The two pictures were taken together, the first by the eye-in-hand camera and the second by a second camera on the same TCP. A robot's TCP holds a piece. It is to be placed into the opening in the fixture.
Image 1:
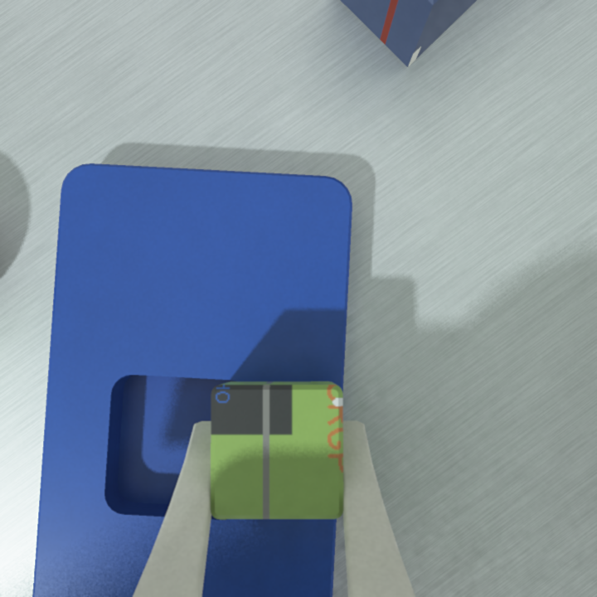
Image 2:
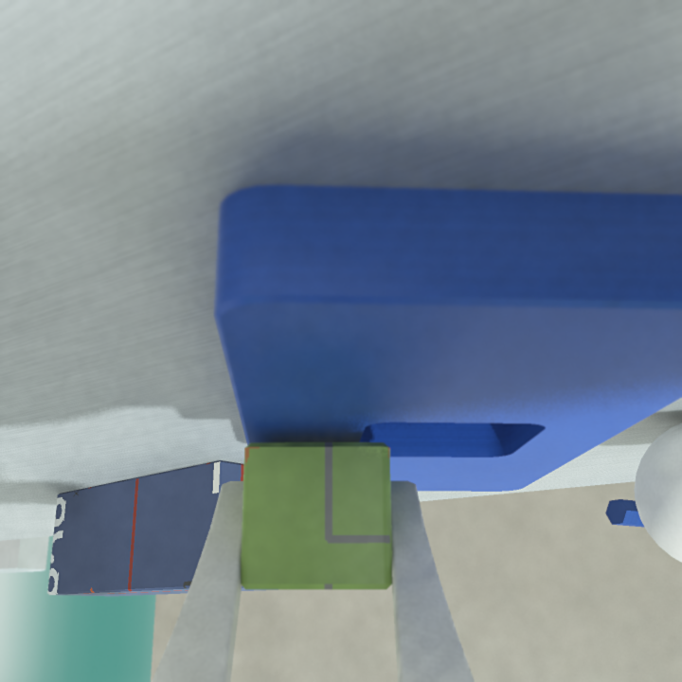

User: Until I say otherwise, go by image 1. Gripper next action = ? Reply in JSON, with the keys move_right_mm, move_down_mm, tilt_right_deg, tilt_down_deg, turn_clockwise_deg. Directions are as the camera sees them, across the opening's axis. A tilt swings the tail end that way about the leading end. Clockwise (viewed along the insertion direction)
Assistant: {"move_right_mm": -22.4, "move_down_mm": 2.0, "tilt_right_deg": 0, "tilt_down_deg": 2, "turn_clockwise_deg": 3}
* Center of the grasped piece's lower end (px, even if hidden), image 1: x=280, y=438
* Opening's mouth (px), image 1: x=177, y=447
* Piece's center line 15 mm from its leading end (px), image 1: x=278, y=446
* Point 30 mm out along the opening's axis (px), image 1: x=148, y=473
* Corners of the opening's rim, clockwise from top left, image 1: x=112, y=373, x=250, y=381, x=242, y=521, x=103, y=513
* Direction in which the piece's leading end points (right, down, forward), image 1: [0.00, 0.09, 1.00]
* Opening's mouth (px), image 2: x=444, y=441
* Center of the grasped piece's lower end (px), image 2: x=318, y=452
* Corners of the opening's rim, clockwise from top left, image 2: x=367, y=421, x=552, y=423, x=507, y=457, x=354, y=456
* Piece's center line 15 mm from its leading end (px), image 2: x=318, y=538
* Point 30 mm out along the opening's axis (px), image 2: x=451, y=618
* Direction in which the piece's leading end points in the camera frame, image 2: [0.00, -0.96, 0.28]
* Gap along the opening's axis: 2 mm
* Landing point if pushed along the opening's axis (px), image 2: x=319, y=444
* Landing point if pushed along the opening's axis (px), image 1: x=280, y=437
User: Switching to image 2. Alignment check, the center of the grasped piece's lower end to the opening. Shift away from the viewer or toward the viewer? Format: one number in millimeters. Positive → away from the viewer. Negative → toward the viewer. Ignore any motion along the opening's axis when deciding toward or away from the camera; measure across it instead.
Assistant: -1
